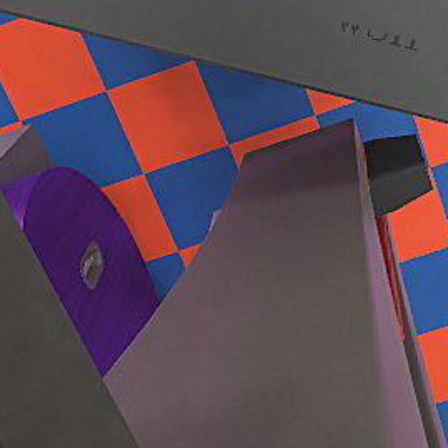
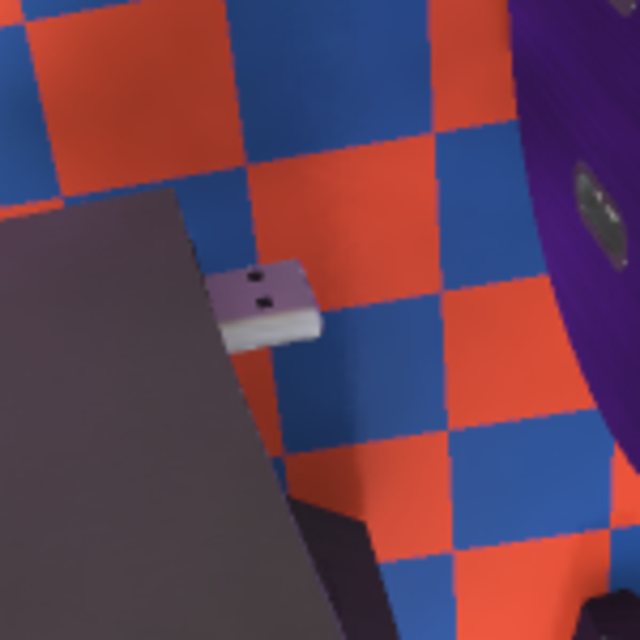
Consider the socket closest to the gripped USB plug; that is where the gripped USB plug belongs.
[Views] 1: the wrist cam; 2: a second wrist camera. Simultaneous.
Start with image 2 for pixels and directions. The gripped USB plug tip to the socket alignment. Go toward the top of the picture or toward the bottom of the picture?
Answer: Up
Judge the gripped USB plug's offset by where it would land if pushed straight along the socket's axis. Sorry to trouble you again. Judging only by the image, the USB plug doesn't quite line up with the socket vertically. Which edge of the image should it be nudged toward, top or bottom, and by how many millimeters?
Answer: Top, 2.3 mm
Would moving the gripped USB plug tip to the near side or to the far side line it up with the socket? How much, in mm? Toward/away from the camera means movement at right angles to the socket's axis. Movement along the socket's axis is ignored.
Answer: Far side, 2.5 mm
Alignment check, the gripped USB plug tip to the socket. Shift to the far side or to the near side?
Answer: Far side
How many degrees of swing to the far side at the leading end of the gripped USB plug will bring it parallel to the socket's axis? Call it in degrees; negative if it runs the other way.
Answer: -2
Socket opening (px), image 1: (92, 264)
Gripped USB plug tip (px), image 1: (213, 228)
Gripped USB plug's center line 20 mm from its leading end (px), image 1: (342, 187)
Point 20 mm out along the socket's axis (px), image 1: (214, 223)
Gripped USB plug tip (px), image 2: (310, 296)
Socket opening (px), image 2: (599, 214)
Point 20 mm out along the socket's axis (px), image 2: (308, 263)
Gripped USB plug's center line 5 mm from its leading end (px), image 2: (237, 309)
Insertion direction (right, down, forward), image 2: [0.98, -0.16, -0.08]
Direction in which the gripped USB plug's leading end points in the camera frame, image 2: [0.98, -0.19, -0.05]
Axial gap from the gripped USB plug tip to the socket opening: 20.5 mm
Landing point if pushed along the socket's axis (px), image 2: (616, 245)
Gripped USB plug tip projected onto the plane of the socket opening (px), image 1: (86, 271)
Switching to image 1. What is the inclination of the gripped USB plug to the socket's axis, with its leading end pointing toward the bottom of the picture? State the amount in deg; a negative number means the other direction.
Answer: -1
